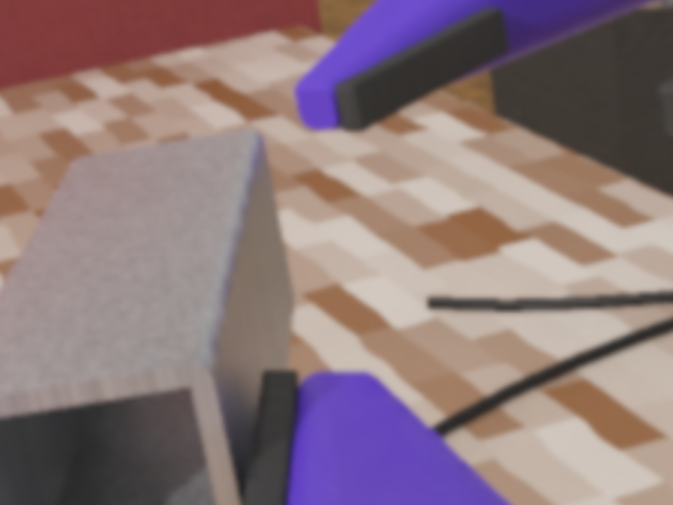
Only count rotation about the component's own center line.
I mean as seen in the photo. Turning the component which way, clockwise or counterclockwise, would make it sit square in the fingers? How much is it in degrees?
Clockwise, 10 degrees
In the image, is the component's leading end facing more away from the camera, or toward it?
Away
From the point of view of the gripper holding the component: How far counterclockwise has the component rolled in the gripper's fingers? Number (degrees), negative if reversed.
10
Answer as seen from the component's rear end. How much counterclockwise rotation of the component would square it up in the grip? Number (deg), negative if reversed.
-10
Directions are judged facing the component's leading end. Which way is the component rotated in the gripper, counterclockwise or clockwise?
Clockwise
